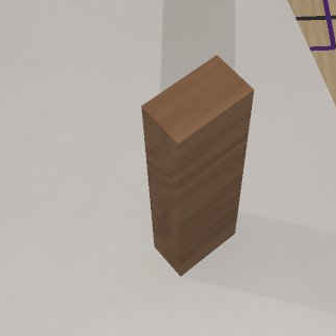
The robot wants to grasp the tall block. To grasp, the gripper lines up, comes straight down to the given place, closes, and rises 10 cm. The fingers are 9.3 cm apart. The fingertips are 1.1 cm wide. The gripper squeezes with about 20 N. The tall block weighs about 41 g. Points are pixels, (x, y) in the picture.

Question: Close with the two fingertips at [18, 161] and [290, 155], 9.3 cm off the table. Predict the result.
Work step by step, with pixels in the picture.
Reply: Way in: clear.
The fingers overlap it by 2.1 cm from their tips.
They meet a corner or a slope.
That's too steep for friction to hold.
Answer: It slips out as the fingers close.
